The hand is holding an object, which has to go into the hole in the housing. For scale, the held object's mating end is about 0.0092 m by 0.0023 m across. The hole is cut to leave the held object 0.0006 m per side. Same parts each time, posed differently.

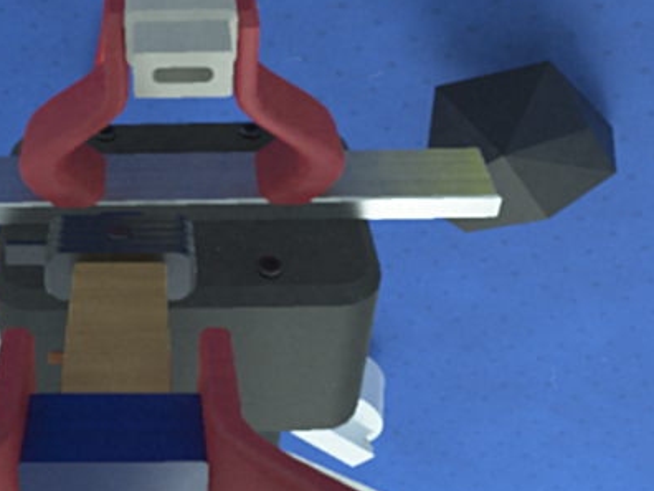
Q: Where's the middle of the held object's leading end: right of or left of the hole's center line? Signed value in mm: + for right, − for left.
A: -11.0
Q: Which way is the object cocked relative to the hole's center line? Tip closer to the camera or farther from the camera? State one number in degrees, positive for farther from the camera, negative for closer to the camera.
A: 18
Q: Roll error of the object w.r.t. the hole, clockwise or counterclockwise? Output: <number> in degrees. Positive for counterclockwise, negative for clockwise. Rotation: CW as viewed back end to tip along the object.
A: -2
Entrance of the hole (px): [182, 75]

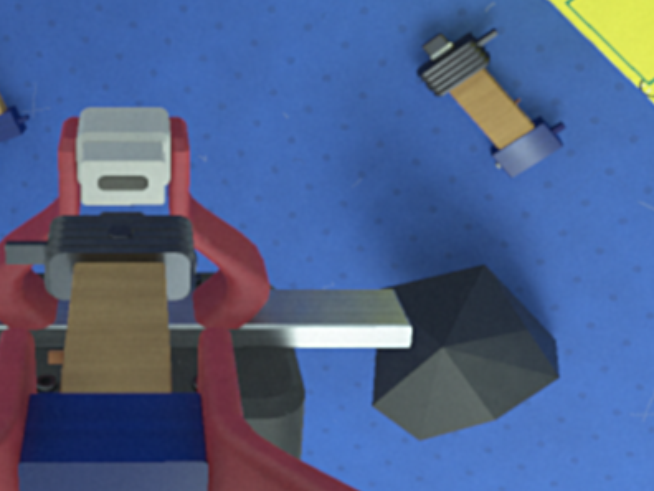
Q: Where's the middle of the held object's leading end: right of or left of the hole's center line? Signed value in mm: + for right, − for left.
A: 0.0
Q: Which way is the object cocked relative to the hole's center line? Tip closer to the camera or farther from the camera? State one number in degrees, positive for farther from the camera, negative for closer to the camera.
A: 0
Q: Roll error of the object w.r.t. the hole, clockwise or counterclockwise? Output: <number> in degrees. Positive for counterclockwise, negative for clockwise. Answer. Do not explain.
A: 0
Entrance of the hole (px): [122, 183]

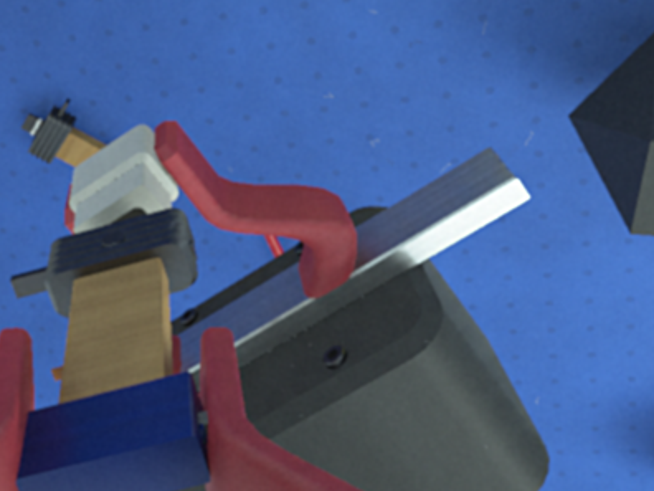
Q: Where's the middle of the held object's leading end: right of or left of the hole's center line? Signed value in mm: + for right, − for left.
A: 0.1
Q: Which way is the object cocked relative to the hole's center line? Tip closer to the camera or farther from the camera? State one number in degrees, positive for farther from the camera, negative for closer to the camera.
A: 2
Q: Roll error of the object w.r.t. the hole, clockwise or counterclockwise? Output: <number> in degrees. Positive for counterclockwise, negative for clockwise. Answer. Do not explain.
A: -19
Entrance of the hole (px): [122, 225]

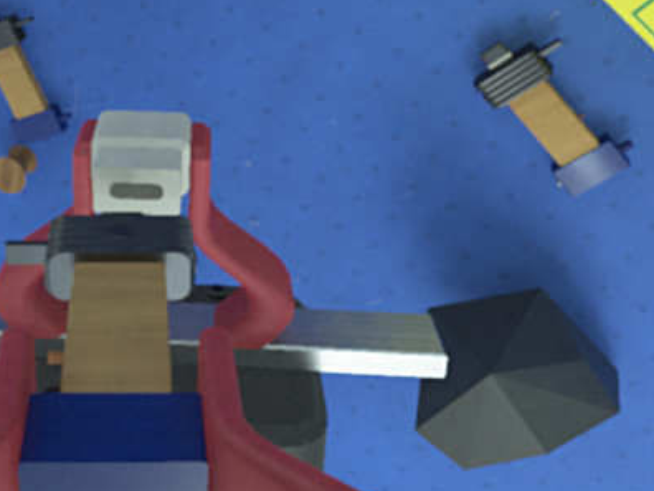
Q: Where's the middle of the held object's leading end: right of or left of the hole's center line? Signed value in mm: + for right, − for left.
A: -1.9
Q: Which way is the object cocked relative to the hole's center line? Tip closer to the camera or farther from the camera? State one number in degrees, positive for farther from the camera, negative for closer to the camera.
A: 1
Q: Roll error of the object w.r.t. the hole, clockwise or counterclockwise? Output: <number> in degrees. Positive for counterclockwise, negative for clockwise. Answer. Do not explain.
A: 0
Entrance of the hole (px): [136, 191]

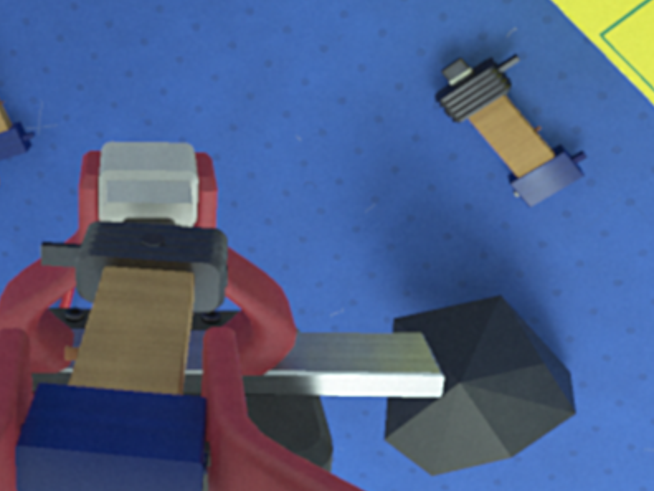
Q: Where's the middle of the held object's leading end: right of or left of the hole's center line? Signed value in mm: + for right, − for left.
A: 2.3
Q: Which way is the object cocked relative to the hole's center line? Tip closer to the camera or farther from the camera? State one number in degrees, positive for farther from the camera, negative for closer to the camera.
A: 3
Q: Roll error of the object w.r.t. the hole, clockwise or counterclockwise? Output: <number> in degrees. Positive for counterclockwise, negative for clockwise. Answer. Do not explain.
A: 1
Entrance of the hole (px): [148, 225]
